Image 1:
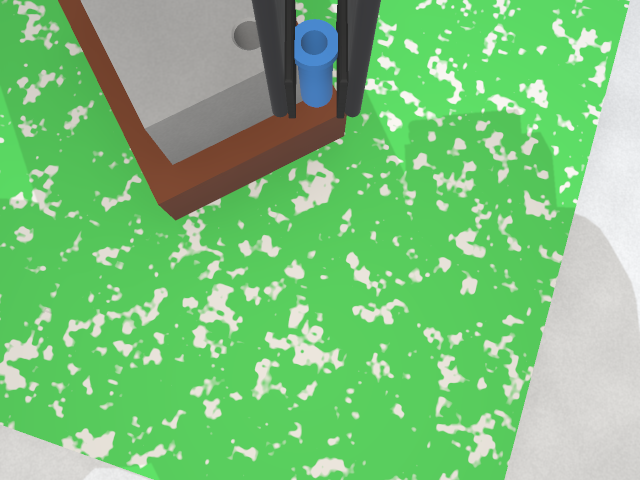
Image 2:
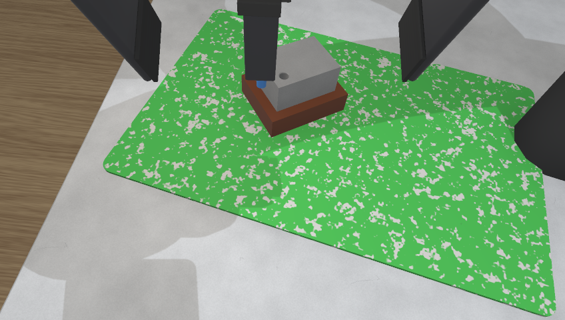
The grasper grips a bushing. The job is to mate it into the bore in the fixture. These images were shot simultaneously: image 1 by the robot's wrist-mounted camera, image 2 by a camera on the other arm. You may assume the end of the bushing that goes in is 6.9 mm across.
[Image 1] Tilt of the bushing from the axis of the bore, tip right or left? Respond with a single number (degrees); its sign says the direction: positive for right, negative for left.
1
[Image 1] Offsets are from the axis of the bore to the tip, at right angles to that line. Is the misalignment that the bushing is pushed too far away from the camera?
No
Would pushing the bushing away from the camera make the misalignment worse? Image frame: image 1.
No
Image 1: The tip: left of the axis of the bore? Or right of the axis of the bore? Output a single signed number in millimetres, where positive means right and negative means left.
13.5
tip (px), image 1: [316, 92]
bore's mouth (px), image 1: [249, 33]
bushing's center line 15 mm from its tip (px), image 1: [314, 58]
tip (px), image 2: [261, 85]
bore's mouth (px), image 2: [284, 75]
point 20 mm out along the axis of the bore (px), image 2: [286, 54]
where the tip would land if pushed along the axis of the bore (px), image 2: [261, 89]
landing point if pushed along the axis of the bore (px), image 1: [316, 101]
